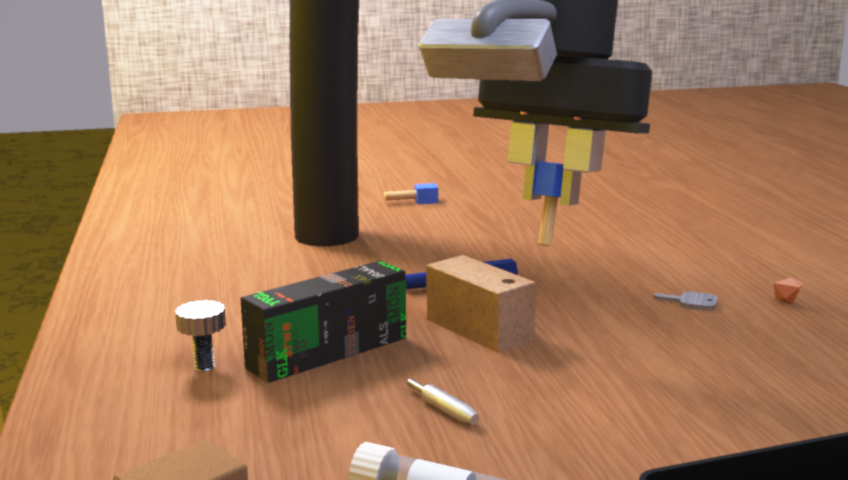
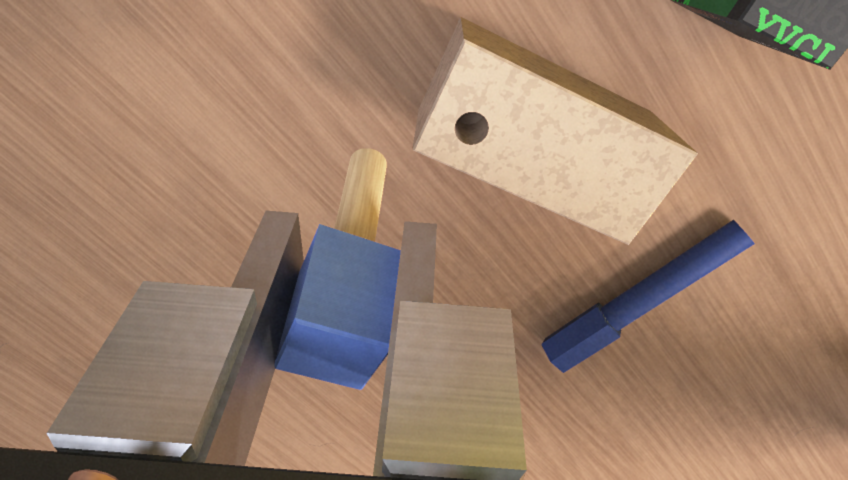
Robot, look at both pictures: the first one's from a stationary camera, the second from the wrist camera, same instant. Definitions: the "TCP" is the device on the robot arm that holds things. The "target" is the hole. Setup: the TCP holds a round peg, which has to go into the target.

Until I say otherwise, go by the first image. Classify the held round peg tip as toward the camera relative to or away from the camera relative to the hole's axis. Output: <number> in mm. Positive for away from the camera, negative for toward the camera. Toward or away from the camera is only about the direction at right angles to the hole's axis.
-10.1

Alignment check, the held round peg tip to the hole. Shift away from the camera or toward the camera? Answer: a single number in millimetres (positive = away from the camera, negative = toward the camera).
+10.1

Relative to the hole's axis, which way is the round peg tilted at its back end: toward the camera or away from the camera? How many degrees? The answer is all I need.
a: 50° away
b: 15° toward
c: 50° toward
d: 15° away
d

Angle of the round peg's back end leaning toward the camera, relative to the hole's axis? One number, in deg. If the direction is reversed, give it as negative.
-15

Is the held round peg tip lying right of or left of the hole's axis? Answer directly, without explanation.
Right

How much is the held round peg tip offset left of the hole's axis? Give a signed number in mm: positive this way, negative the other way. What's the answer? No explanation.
-21.6

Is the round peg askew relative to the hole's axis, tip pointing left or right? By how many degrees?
Left, 7°

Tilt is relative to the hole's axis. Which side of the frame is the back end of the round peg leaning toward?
Right
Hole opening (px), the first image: (508, 281)
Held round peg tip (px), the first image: (544, 245)
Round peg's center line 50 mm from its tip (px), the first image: (556, 163)
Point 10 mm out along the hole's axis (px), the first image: (508, 266)
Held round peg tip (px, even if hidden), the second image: (369, 160)
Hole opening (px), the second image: (471, 128)
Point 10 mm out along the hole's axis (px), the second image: (473, 141)
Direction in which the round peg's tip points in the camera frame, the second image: [0.05, -0.72, 0.69]
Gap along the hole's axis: 27.3 mm
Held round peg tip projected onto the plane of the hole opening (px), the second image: (382, 121)
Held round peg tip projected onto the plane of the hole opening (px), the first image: (543, 287)

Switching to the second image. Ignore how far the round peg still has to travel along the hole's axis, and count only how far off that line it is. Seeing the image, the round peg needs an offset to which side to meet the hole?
The right
